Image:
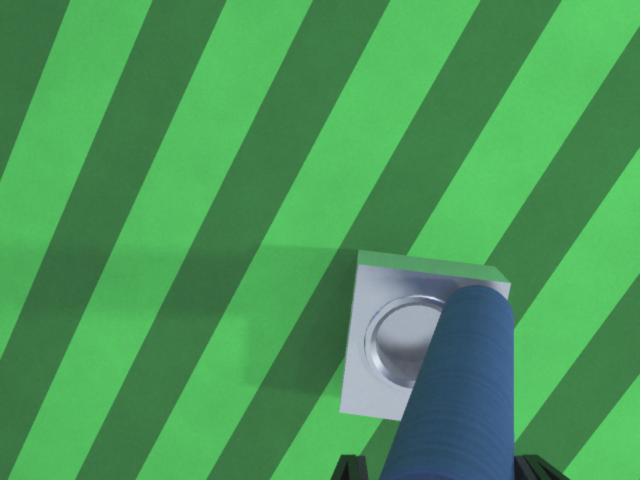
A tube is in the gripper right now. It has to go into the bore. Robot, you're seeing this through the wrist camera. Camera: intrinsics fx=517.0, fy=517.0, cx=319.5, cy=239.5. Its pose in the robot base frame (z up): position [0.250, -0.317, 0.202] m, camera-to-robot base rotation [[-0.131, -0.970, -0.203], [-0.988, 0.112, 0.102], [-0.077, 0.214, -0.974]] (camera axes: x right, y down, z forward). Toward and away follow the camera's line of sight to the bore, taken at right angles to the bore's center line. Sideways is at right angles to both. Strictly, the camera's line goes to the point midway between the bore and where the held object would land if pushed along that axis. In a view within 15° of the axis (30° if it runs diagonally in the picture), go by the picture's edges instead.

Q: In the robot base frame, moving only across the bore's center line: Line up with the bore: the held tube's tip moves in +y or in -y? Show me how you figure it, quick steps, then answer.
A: Move right ≈ -22.5 mm, along [0.28, -0.96, 0.00]
Move away from the camera ≈ 3.6 mm, along [-0.96, -0.28, 0.00]
y: -22.5 × -0.96 + 3.6 × -0.28 = 20.6 mm
So: +y
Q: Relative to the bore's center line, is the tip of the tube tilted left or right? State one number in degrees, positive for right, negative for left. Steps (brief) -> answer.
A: Tip at (477, 317)
50 mm back along its center line: (464, 388)
If it were straight, that would be at (522, 392)
The difference has a component of 52.3 px left
At about 4.16 px/mm, that's 52.3 / 4.16 = 12.6 mm
Its back end leans asin(12.6 / 50) = 15° that way, so its tip points right
So: 15
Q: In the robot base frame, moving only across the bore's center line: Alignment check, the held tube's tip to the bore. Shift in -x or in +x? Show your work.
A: Move right ≈ -22.5 mm, along [0.28, -0.96, 0.00]
Move away from the camera ≈ 3.6 mm, along [-0.96, -0.28, 0.00]
x: -22.5 × 0.28 + 3.6 × -0.96 = -9.8 mm
So: -x
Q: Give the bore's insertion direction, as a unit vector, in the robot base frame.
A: [0.00, 0.00, -1.00]
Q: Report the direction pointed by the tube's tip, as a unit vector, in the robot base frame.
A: [-0.02, -0.27, -0.96]
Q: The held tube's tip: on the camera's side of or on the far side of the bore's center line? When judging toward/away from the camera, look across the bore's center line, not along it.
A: camera's side
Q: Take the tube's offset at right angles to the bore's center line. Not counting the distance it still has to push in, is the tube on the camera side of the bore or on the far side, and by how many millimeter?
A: On the camera side, 3.6 mm.
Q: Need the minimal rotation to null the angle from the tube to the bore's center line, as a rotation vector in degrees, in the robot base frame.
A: [16, -1, 0]
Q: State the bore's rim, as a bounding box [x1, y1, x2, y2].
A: [376, 307, 458, 383]
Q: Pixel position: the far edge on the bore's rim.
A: (432, 381)
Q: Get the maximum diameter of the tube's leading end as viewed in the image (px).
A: 72
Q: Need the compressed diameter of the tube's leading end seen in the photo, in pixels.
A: 64
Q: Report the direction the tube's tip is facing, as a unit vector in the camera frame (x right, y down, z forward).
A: [0.34, -0.21, 0.91]
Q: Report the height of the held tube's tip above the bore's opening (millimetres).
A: 3.3
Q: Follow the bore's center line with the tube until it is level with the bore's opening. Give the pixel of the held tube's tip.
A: (475, 314)
